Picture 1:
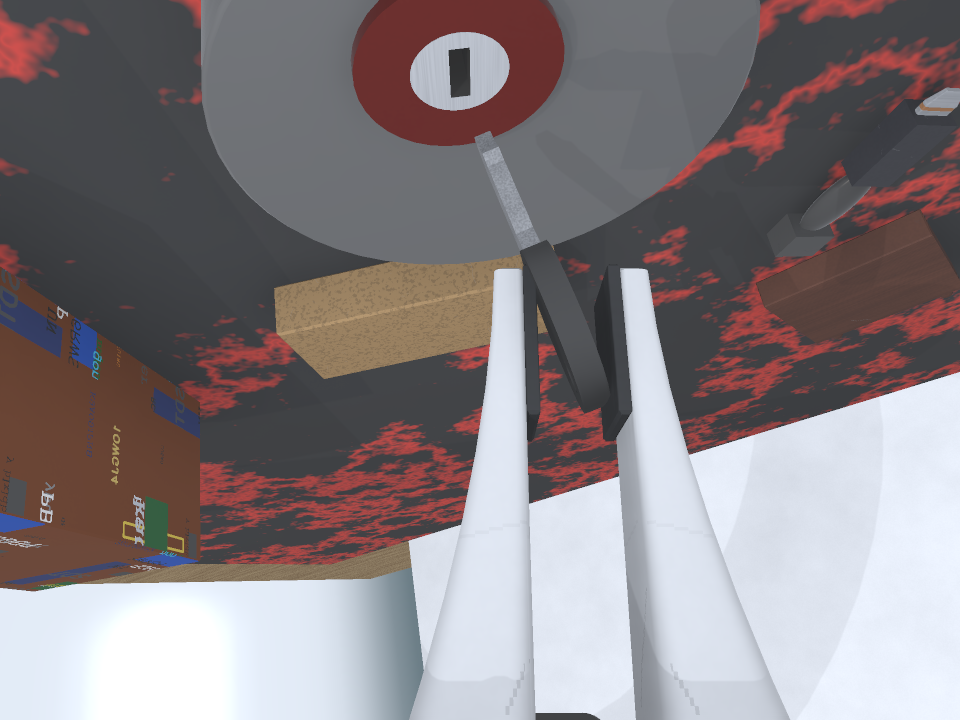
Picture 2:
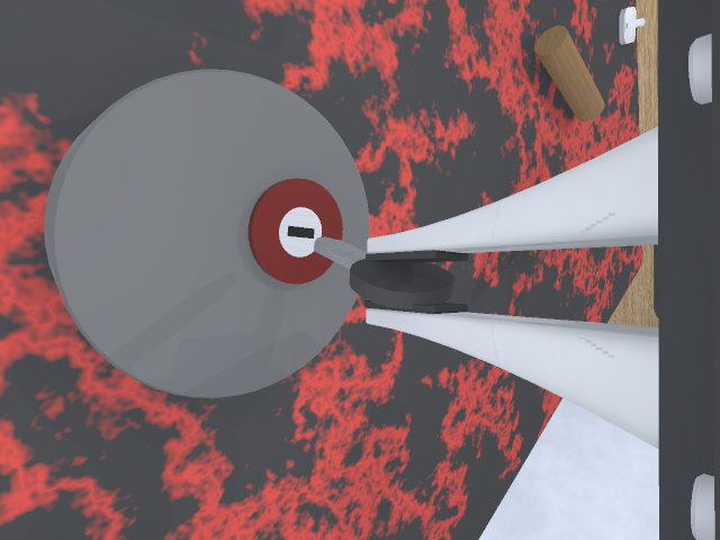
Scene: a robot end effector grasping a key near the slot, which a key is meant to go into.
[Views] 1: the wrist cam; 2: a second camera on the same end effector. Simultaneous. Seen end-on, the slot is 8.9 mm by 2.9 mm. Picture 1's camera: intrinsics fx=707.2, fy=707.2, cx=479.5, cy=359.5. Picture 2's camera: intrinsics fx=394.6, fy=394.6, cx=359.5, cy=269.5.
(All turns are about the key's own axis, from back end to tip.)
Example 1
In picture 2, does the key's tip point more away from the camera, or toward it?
Away
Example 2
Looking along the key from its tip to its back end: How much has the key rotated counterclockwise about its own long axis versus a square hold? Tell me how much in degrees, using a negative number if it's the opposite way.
-12
